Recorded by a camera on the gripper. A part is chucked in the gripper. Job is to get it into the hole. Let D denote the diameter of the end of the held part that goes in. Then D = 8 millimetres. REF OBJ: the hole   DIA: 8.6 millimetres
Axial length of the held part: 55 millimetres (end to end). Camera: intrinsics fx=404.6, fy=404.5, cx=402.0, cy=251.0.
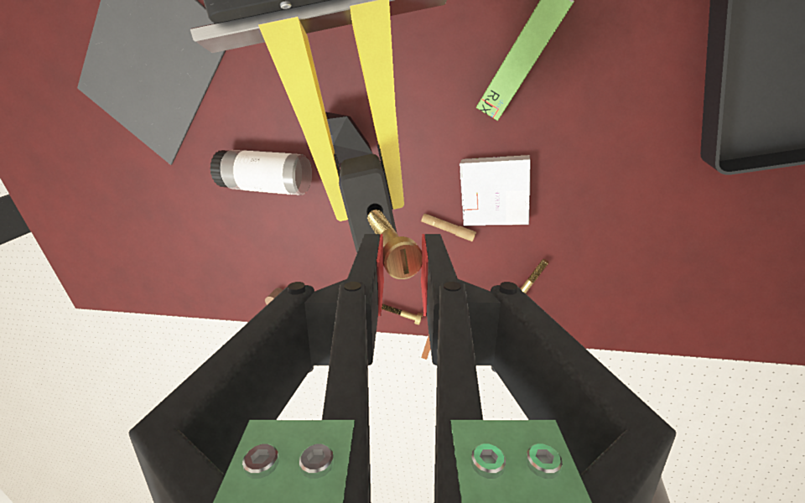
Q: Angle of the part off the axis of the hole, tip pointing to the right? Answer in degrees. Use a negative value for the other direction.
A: -8
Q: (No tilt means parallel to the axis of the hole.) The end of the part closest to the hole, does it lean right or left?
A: It leans left.
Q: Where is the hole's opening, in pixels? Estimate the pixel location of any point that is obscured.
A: (375, 211)
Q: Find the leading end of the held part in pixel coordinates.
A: (375, 217)
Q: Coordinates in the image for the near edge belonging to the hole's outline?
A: (373, 203)
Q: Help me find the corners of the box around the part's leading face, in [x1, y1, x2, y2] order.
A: [367, 209, 383, 224]
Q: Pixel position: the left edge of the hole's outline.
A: (366, 212)
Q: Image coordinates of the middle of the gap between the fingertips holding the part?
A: (402, 258)
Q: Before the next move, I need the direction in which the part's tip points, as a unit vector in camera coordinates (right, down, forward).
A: [-0.26, -0.37, 0.89]
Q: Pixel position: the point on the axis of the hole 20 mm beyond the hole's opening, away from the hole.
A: (377, 224)
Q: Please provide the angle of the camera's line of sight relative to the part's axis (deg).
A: 21°
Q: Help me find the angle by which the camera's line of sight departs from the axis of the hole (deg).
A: 18°
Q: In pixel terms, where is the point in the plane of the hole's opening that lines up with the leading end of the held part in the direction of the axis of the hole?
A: (374, 212)
